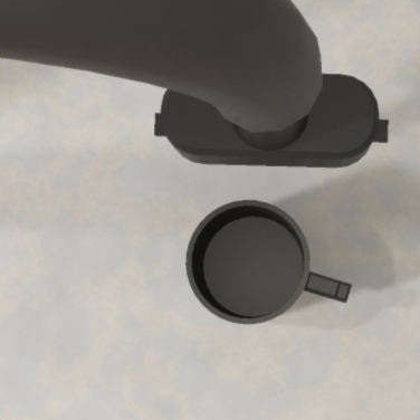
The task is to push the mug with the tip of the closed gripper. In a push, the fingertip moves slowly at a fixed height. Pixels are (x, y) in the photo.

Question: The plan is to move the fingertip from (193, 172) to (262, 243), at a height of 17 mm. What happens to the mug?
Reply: It slides, and turns clockwise by about 20° (seen from above).
